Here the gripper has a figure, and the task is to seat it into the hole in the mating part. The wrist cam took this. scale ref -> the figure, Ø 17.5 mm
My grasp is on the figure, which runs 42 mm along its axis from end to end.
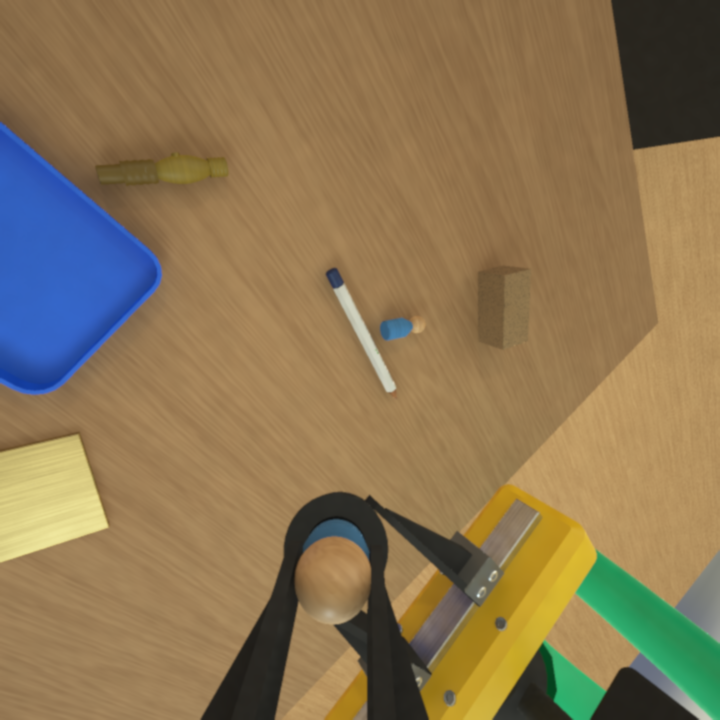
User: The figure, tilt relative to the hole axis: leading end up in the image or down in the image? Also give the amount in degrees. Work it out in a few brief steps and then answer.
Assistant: Leading end at (335, 552)
30 mm back along its center line: (333, 574)
If it were straight, that would be at (328, 575)
The difference has a component of 1.0 px up in the image
At about 5.22 px/mm, that's 1.0 / 5.22 = 0.2 mm
Its tail end leans asin(0.2 / 30) = 0° that way
Final answer: 0 degrees

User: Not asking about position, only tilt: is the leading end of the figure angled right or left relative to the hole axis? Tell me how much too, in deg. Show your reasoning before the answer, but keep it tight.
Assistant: Leading end at (335, 552)
30 mm back along its center line: (333, 574)
If it were straight, that would be at (328, 575)
The difference has a component of 5.1 px right
At about 4.69 px/mm, that's 5.1 / 4.69 = 1.1 mm
Its tail end leans asin(1.1 / 30) = 2° that way, so its leading end points left
Final answer: Left, 2 degrees

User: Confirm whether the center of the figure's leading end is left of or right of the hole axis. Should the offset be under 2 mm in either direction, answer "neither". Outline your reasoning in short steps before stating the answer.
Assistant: Leading end at (335, 552), hole at (335, 548)
Gap along the axis ≈ 6.6 mm
Pushed straight in, it lands at (336, 548)
Its miss has a component of 0.9 px right
Scale that way ≈ 3.33 px/mm
Offset = 0.9 / 3.33 = 0.3 mm
Final answer: neither
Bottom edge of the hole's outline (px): (335, 582)
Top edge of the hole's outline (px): (336, 516)
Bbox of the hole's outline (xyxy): [305, 516, 366, 582]
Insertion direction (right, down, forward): [-0.01, 0.30, 0.96]
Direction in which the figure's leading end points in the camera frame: [-0.04, 0.30, 0.95]
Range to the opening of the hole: 13.3 cm
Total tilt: 2 degrees
